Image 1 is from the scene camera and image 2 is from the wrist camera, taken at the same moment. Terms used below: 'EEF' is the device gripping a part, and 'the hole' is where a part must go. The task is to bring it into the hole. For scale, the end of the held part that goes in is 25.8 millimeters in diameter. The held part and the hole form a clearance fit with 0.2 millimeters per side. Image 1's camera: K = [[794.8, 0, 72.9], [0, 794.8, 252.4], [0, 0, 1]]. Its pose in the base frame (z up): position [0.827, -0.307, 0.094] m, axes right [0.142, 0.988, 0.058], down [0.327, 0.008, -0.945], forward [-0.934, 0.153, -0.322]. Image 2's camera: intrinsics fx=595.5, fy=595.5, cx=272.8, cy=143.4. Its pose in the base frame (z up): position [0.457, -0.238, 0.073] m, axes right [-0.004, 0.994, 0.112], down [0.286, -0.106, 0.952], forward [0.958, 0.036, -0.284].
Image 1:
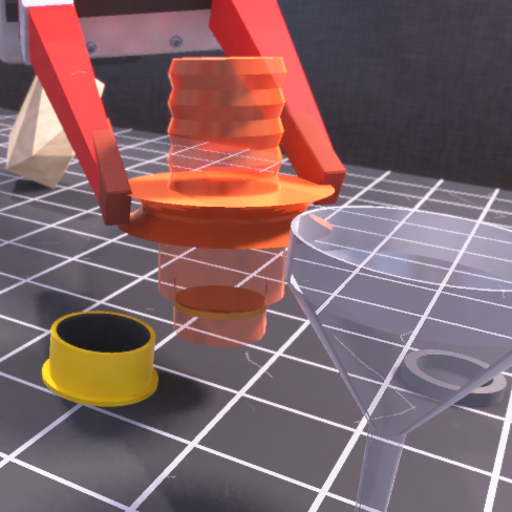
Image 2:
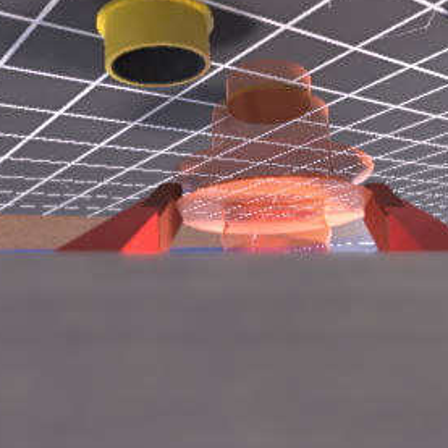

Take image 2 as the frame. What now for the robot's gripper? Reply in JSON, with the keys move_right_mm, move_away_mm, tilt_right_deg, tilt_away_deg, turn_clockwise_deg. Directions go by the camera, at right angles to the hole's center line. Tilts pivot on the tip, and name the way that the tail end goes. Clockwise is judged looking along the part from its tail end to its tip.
{"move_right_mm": -32.3, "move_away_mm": -6.8, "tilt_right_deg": 4, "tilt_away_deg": 5, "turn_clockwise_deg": 0}

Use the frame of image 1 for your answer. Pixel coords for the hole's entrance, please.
(103, 331)

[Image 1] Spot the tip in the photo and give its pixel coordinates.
(218, 331)

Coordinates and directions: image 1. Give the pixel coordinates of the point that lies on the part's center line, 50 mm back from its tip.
(224, 157)

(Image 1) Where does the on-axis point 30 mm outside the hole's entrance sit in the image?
(110, 233)

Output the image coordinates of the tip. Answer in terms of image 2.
(267, 78)

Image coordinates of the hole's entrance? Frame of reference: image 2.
(159, 66)

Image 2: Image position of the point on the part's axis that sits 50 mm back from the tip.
(276, 238)

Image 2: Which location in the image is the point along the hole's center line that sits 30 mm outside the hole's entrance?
(165, 164)

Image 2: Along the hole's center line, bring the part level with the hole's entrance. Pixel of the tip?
(266, 67)

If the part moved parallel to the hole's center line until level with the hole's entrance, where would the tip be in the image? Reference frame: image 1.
(217, 343)

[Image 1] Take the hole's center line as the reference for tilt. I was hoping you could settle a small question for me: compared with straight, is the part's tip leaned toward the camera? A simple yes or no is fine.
Yes

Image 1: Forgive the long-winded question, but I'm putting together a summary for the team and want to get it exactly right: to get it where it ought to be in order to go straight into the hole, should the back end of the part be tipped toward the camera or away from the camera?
Toward
